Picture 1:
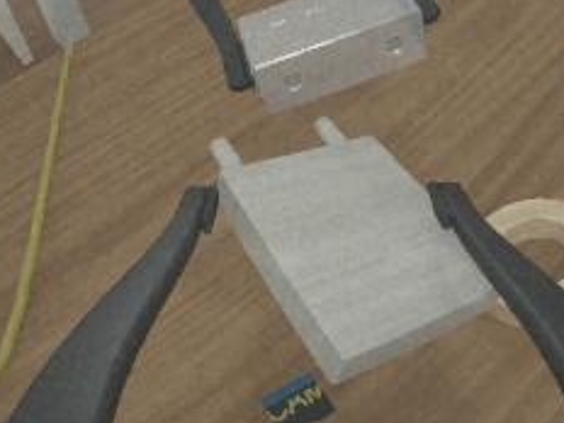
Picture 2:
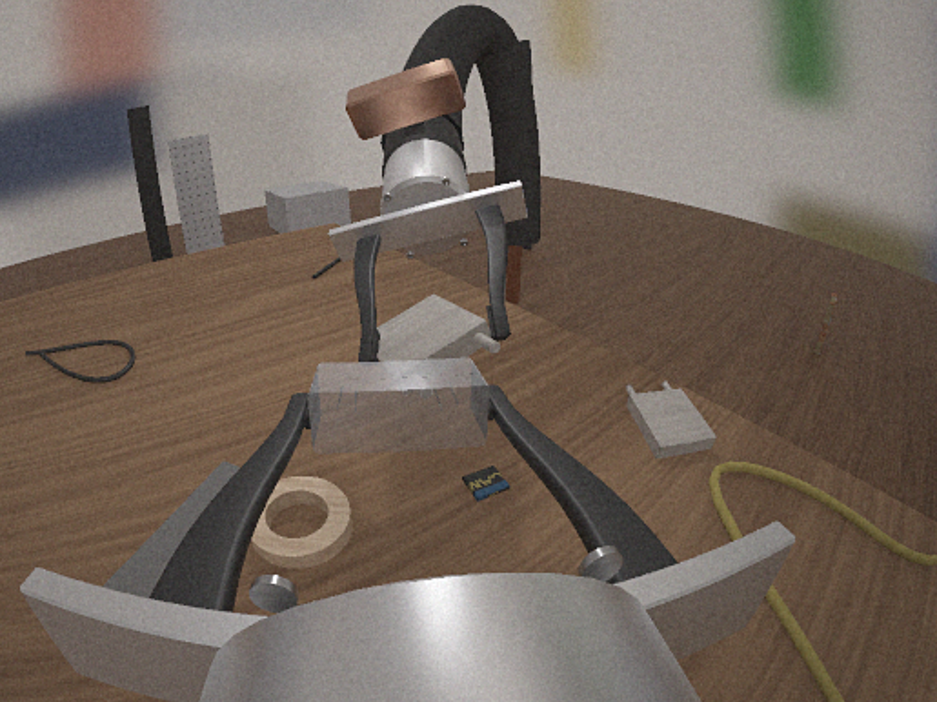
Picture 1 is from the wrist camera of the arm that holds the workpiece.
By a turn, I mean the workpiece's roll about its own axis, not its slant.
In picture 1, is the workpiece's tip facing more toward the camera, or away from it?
away
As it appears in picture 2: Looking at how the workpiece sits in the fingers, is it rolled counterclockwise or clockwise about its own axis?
counterclockwise
